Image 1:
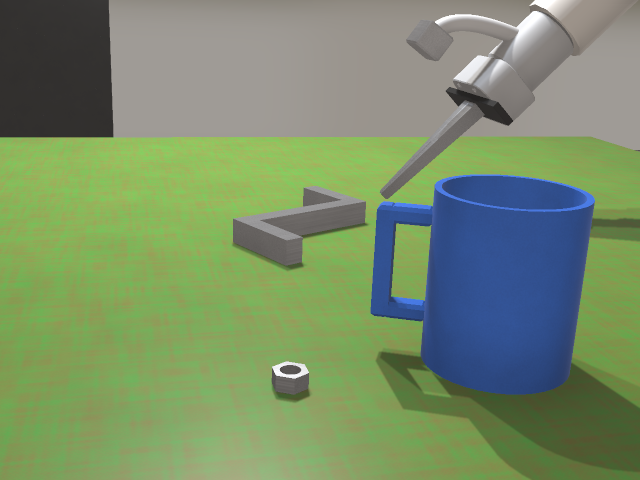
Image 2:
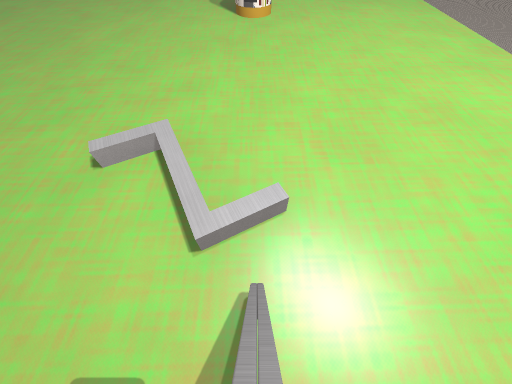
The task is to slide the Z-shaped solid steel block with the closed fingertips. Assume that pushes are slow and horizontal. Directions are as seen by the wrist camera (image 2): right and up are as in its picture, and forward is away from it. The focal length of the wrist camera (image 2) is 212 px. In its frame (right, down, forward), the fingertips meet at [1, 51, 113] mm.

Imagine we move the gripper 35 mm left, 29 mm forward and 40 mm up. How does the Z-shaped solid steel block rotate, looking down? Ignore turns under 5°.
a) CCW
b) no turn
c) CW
b
